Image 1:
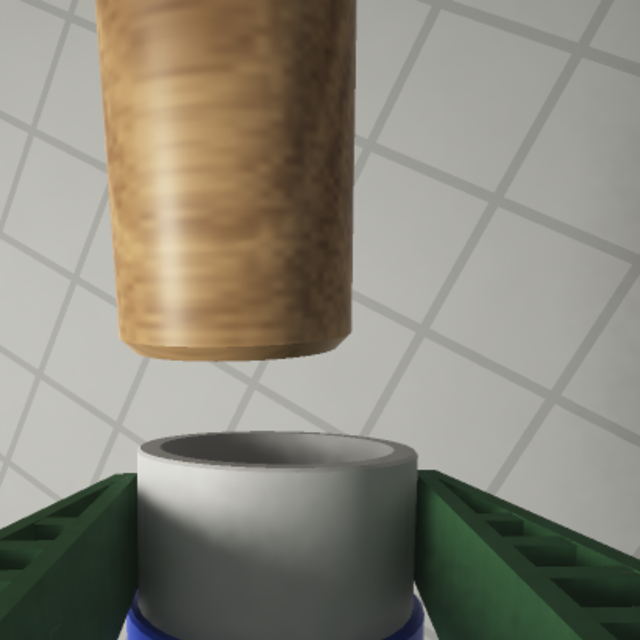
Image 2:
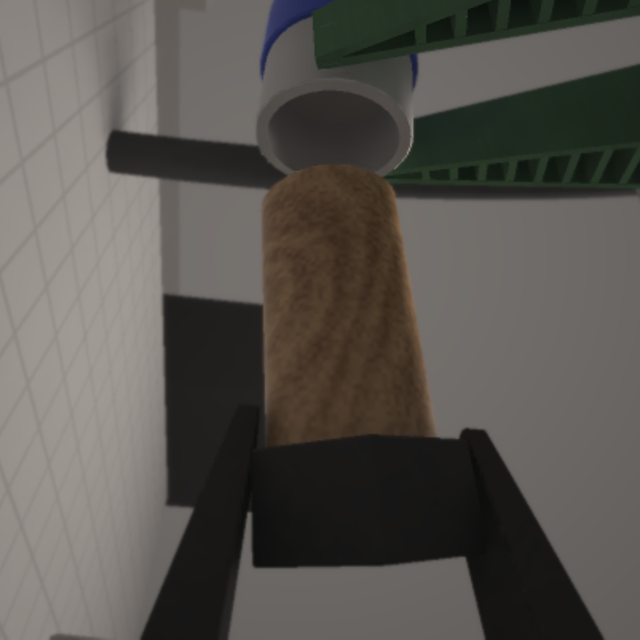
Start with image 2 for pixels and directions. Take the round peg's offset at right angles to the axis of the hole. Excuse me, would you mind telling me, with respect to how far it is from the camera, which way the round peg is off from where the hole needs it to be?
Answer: Too far from the camera
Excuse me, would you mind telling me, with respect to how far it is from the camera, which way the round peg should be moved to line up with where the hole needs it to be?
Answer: Nearer the camera
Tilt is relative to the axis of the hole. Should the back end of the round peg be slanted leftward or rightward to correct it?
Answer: It should be slanted leftward.
